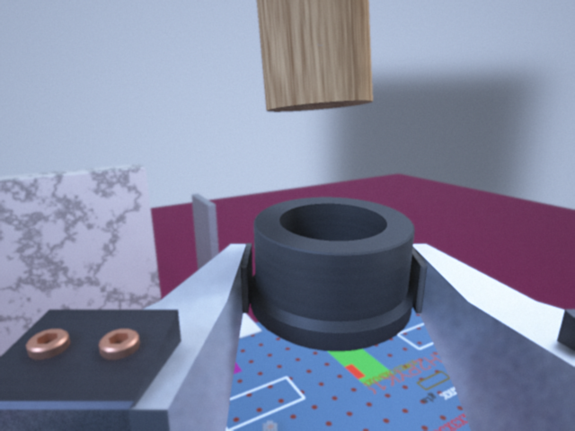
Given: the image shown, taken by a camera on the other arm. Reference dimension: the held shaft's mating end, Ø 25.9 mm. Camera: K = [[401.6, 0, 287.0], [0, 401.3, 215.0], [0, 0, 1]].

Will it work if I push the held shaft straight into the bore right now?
No. Tilt the held shaft's tail end 5° right and 8° to the near side, pivoting on its tip. Move the held shaft 4.3 mm right and 8.9 mm to the near side. Then slide it straight in.

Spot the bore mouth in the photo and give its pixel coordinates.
[332, 219]

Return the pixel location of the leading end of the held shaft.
[318, 106]

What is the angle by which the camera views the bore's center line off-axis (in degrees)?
70°

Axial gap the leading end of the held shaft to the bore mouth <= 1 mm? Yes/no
no

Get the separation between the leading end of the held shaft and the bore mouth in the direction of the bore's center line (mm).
26.2 mm

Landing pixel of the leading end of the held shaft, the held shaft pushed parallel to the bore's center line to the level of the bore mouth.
[316, 207]

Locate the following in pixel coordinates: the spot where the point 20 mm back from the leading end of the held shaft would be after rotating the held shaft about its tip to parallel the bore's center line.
[321, 16]
